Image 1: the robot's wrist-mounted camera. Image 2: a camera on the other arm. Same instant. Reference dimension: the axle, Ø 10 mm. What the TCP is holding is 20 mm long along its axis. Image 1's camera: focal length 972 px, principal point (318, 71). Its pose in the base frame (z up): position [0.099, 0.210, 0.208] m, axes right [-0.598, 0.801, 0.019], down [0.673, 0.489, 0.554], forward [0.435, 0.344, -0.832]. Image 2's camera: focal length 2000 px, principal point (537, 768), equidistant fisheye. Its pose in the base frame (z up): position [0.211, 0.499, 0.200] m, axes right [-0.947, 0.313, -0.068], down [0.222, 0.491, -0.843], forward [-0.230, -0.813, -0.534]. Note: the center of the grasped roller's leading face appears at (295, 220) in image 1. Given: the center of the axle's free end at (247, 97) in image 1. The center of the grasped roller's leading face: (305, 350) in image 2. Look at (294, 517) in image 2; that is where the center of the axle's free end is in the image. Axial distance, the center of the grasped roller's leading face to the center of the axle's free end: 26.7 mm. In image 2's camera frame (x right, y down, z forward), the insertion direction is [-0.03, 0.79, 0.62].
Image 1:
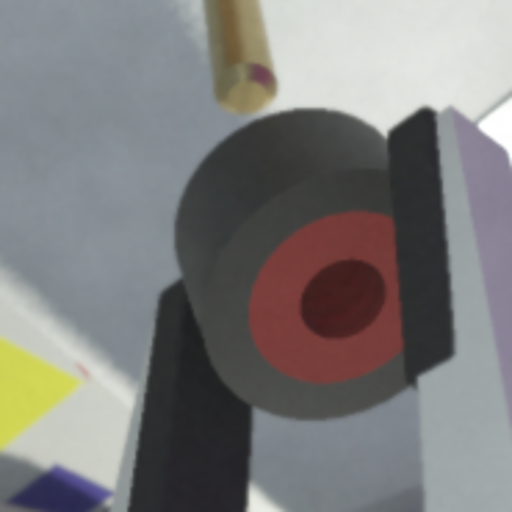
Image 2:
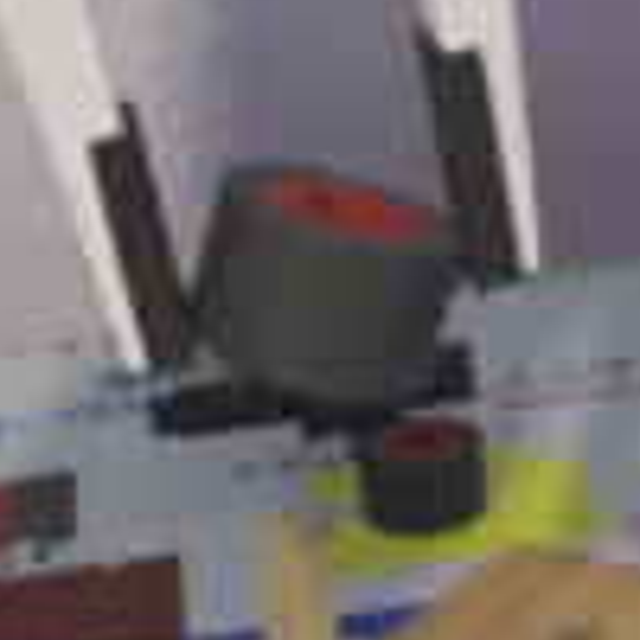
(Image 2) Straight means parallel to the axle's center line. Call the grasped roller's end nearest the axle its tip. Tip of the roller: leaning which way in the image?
Left

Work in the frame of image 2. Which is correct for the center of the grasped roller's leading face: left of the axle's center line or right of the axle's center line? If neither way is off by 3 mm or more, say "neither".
neither

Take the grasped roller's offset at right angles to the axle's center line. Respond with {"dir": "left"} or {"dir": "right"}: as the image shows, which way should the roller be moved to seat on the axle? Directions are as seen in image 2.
{"dir": "left"}

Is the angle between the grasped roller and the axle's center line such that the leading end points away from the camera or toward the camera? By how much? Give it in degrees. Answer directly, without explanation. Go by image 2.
Toward, 6°

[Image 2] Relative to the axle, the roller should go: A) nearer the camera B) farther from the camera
B
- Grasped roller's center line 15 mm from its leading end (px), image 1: (331, 279)
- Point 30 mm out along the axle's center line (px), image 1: (270, 236)
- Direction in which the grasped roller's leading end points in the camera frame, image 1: [-0.30, -0.32, 0.90]
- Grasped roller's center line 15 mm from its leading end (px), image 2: (335, 241)
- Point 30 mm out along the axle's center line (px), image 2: (287, 317)
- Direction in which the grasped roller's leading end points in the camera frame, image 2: [-0.30, 0.82, 0.49]
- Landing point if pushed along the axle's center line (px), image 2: (310, 528)
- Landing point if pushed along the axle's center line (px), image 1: (271, 99)

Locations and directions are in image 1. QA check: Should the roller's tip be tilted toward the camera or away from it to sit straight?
The tip should be tilted 14° toward the camera.

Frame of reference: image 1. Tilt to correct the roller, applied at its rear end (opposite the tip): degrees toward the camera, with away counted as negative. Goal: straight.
-14°
